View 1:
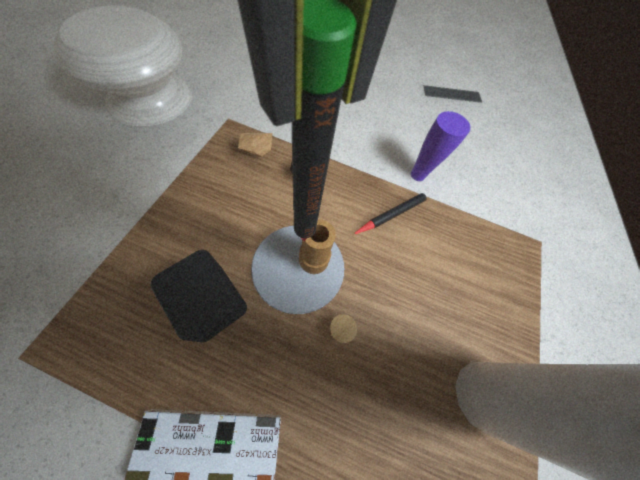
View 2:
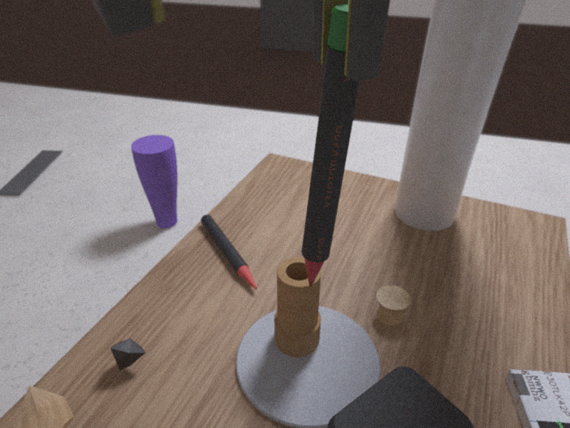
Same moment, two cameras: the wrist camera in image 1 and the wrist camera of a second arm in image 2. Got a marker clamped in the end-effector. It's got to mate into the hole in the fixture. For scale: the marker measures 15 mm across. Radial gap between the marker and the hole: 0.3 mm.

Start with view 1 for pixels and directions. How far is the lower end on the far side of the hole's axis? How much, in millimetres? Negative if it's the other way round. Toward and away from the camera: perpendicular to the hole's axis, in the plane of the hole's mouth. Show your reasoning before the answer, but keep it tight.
View 1: lower end at (303,240), hole at (319,233)
View 2: lower end at (310,285), hole at (299,271)
Let g be the gap along the axis, d the offset away from view 1's camera, and s the offset to the right in view 1
s ≈ -11.0 mm
In view 1 it looks -7.4 mm out along the axis: 0.44 g + 0.89 d + 0.06 s = -7.4
In view 2 it looks -7.8 mm out along the axis: 0.73 g + 0.06 d + 0.68 s = -7.8
Solving: g = 0.2 mm, d = -7.7 mm
=> -7.7

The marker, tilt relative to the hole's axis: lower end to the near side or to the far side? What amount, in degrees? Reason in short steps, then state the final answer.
If it were straight, the marker would be seen about 24° from end-on
It's seen about 20° from end-on
Its top leans 24 - 20 = 4° to the near side, so its lower end points to the far side
=> Far side, 4°
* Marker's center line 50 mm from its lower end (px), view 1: (306,210)
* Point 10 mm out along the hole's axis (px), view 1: (320,227)
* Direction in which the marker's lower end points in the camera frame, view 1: [-0.10, 0.35, 0.93]
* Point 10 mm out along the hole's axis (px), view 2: (299,258)
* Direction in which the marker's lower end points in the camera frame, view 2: [-0.08, 0.81, 0.58]
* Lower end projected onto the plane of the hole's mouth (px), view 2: (310,285)
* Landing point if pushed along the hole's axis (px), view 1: (303,240)

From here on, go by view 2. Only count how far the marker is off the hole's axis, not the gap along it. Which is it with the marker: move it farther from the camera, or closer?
Move it farther from the camera, 11.5 mm.

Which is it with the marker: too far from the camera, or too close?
Too close to the camera, 11.5 mm.
